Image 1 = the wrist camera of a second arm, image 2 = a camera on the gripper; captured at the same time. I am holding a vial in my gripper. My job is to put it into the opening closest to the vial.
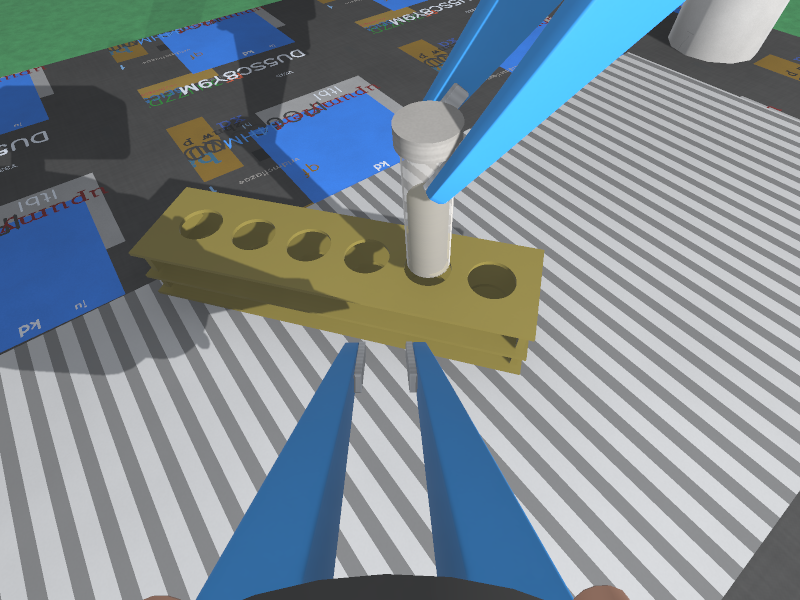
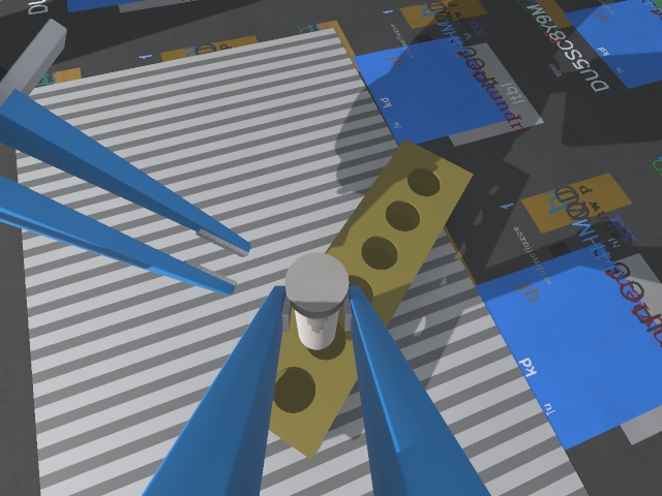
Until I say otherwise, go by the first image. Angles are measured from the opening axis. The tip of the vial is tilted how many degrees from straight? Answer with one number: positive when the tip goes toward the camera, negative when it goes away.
-2°
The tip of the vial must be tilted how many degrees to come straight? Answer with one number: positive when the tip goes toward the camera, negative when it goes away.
+2°
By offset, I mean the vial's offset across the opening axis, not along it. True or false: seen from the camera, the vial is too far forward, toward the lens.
True
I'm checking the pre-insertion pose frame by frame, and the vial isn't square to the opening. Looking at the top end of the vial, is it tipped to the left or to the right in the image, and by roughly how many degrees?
To the left, about 2°
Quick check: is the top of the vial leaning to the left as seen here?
Yes.
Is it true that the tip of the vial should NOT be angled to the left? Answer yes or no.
no
